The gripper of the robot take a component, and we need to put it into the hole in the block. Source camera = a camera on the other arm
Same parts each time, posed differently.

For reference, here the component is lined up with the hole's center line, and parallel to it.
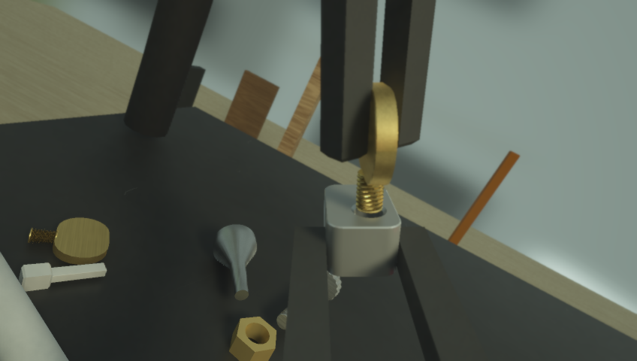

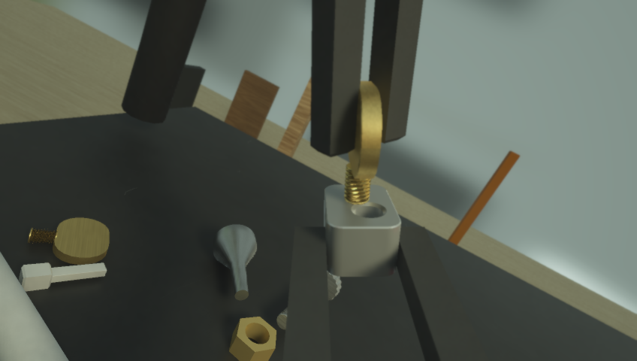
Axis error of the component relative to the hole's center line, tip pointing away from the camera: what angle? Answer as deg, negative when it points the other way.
2

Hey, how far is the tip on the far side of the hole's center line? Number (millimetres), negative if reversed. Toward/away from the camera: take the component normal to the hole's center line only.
7.6

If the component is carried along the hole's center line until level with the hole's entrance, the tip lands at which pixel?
(356, 199)

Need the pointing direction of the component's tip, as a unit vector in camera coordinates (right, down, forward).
[-0.02, 0.91, 0.42]

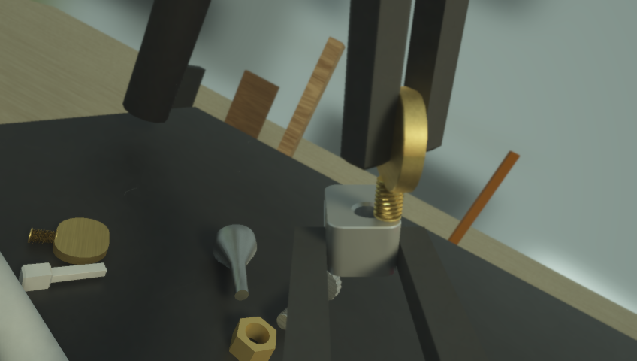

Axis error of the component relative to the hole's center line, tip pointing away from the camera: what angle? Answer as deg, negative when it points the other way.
-2

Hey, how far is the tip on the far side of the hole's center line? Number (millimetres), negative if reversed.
-4.5

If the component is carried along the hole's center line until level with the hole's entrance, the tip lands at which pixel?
(387, 216)

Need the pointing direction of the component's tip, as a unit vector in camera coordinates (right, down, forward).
[-0.03, 0.93, 0.36]

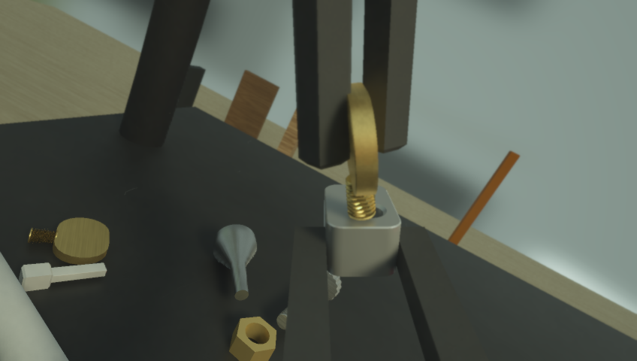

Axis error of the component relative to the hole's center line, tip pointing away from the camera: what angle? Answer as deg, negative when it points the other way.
5

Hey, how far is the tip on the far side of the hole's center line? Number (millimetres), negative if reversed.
-5.8

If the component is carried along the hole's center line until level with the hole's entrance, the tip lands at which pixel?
(361, 216)

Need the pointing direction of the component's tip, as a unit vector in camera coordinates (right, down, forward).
[0.11, 0.89, 0.45]

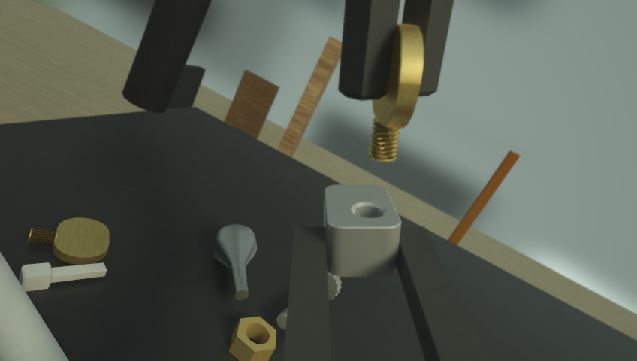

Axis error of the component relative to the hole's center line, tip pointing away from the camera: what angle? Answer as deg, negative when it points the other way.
-1

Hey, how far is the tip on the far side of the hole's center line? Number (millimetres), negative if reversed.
5.4

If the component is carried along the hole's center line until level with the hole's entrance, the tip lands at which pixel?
(378, 203)

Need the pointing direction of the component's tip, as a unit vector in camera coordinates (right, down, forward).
[-0.06, 0.92, 0.38]

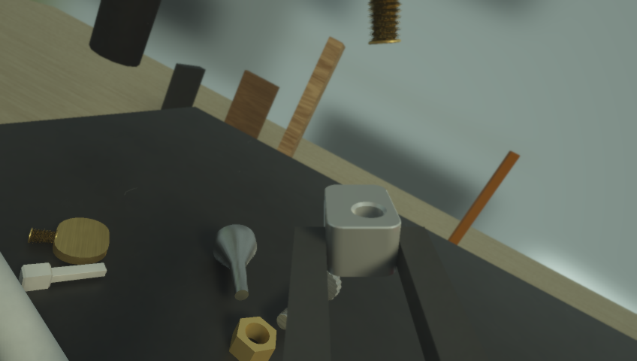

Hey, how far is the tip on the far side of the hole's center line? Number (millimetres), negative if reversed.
-3.5

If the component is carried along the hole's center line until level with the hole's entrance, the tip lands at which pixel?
(372, 214)

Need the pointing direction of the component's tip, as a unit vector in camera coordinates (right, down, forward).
[0.08, 0.92, 0.38]

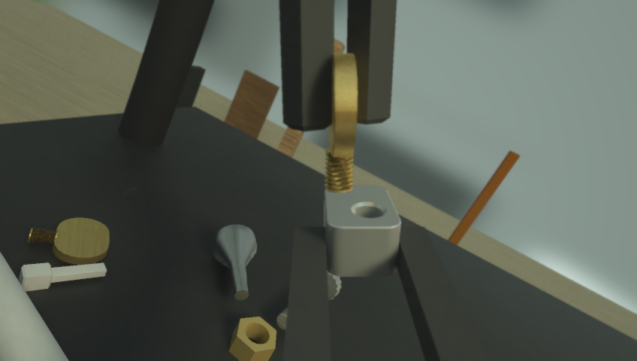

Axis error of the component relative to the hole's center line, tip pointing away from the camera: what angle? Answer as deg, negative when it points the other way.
-6

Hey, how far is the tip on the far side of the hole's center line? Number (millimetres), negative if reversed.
-5.1

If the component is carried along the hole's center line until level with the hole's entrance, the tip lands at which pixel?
(338, 214)

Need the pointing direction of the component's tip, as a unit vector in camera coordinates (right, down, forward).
[0.00, 0.96, 0.29]

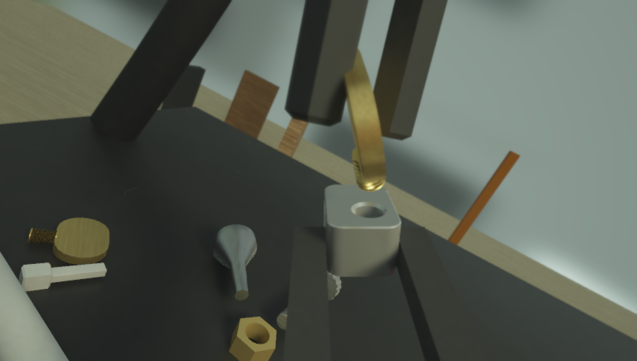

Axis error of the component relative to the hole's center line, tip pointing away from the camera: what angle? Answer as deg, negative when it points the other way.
24

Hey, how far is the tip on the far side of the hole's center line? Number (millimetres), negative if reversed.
-2.1

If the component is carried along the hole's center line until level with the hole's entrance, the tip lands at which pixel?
(368, 212)

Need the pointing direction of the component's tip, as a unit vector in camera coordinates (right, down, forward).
[0.22, 0.69, 0.69]
